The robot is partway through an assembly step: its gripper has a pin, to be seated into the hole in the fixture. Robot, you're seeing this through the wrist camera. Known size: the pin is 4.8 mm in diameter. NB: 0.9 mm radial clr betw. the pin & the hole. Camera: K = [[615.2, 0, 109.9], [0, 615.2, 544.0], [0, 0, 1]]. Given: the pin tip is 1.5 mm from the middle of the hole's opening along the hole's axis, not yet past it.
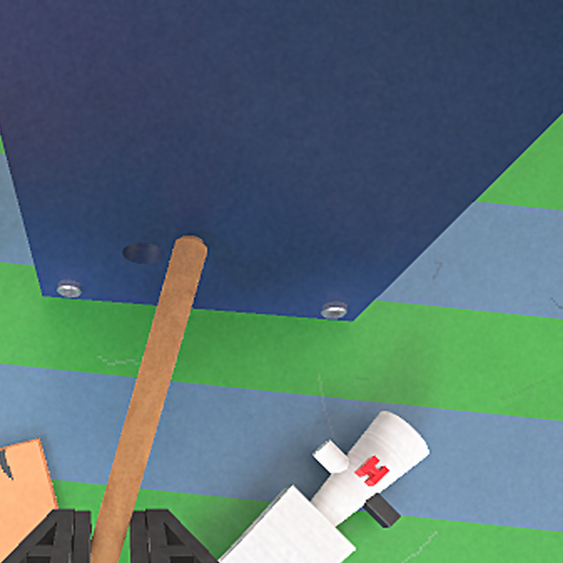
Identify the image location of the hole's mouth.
[143, 253]
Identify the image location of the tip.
[192, 241]
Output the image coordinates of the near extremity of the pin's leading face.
[193, 235]
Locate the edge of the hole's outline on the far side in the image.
[143, 264]
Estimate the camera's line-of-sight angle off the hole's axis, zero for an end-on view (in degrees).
63 degrees
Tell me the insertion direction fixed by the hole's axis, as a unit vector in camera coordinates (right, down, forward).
[0.08, -1.00, 0.03]
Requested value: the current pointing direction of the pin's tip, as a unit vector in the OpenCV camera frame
[0.27, -0.96, -0.07]
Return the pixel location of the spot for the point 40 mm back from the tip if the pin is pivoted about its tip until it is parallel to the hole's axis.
[170, 518]
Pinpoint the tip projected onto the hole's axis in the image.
[142, 263]
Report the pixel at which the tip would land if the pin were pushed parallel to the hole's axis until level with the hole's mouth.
[193, 230]
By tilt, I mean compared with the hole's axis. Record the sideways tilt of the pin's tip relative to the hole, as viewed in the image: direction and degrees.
Right, 11°
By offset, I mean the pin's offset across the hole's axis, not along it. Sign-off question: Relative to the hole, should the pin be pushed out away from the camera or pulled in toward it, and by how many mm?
Out away from the camera, 7.4 mm
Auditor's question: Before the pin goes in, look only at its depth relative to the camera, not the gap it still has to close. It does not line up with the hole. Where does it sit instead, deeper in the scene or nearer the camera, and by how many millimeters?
Nearer the camera, 7.4 mm
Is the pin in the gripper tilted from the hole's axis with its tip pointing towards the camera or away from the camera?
towards
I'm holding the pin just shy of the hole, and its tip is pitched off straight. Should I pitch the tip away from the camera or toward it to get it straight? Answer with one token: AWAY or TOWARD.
AWAY
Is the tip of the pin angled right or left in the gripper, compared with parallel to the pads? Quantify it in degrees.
right, 16 degrees
